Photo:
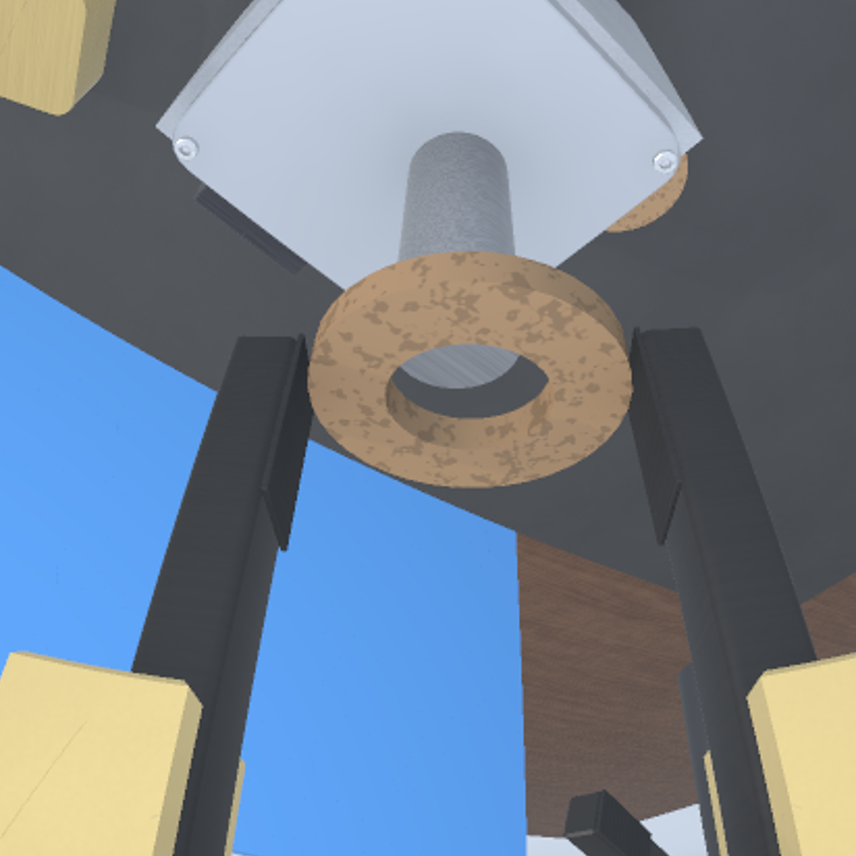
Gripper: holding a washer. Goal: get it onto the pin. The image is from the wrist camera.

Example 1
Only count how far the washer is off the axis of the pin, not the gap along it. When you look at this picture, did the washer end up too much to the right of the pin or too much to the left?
right
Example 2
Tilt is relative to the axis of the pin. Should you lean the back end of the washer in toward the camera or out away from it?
toward
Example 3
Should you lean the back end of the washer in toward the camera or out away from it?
toward
